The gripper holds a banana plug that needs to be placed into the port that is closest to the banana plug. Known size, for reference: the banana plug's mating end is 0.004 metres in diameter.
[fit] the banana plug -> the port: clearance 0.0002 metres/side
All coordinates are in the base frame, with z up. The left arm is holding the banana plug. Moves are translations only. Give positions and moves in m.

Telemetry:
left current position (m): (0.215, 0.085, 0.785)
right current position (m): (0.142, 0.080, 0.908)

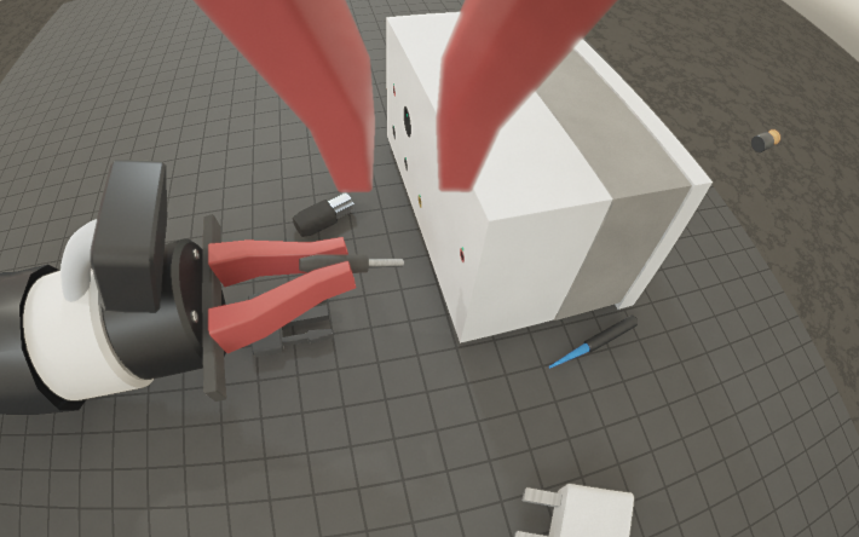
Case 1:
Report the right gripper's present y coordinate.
0.080
